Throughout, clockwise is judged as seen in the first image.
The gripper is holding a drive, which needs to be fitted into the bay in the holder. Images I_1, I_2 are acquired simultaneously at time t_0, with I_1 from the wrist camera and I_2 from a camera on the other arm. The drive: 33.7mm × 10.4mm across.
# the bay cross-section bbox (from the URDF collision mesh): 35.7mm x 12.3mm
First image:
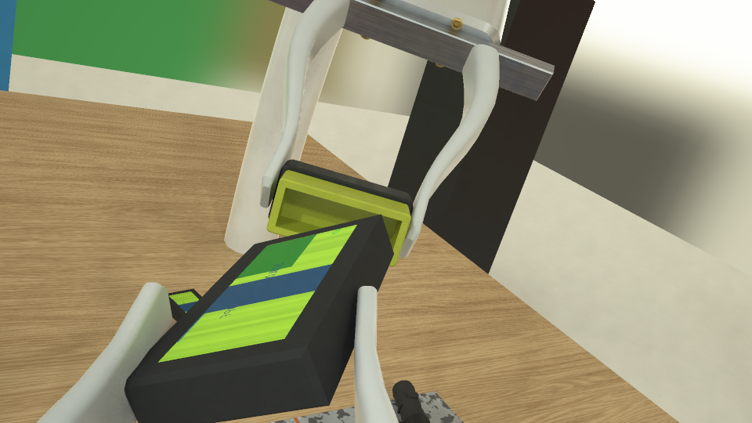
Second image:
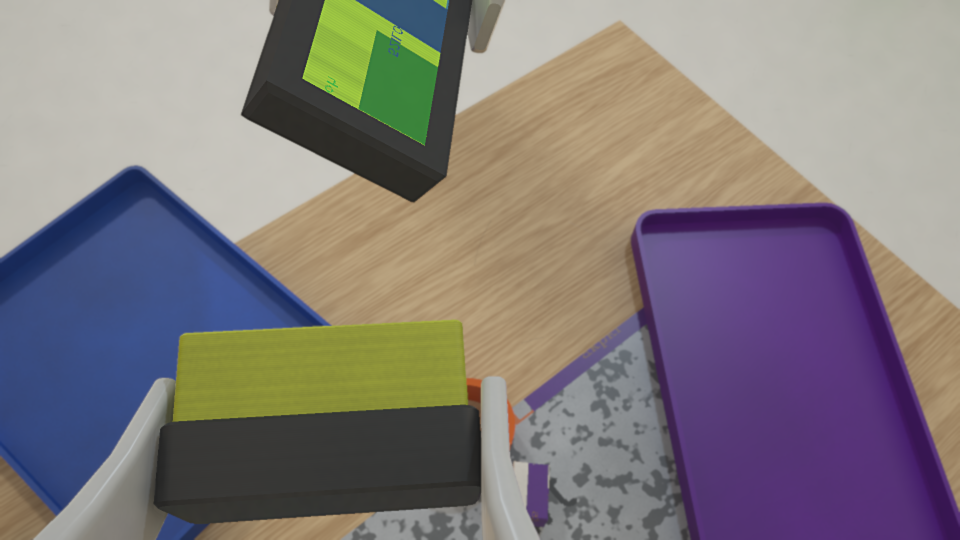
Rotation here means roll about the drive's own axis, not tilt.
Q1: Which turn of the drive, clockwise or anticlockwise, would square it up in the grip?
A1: clockwise
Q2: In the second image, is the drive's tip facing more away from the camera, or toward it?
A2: toward
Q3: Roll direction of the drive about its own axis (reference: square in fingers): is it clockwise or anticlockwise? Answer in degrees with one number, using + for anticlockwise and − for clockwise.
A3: 18.2
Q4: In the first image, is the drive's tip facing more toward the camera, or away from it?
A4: away
